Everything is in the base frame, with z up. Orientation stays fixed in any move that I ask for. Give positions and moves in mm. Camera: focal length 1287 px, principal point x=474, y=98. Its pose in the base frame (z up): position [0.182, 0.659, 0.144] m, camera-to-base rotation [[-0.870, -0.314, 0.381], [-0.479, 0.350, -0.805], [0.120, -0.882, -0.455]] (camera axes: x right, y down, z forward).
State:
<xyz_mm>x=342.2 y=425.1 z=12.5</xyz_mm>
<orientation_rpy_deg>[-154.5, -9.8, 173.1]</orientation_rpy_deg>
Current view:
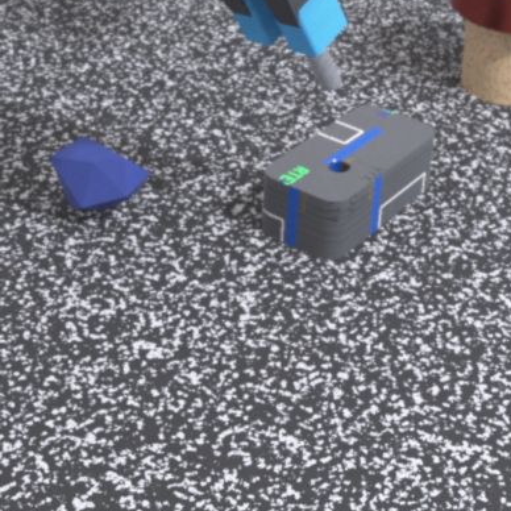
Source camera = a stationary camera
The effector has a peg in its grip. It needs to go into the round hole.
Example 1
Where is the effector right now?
x=342.2 y=425.1 z=12.5

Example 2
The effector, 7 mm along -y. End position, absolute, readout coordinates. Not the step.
x=342.2 y=418.1 z=12.5
